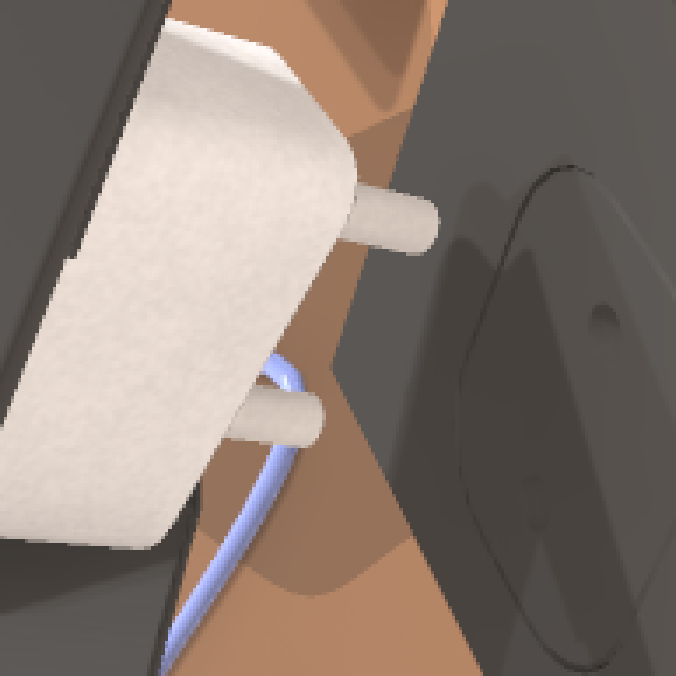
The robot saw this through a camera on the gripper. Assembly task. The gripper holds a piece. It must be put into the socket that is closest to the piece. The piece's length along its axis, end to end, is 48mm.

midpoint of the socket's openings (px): x=568, y=421
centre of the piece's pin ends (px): x=367, y=326
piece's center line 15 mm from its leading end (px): x=209, y=297
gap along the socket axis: 12.1 mm
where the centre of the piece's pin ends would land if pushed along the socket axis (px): x=502, y=310
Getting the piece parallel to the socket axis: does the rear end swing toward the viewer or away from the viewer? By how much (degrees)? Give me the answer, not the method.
15° away
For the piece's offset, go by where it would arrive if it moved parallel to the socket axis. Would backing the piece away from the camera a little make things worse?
Yes
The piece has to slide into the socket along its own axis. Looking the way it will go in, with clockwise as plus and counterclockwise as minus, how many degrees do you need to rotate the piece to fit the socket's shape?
+8°
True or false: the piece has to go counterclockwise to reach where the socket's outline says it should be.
False.
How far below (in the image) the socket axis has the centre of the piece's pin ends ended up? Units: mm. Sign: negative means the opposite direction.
-9.4
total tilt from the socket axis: 20°
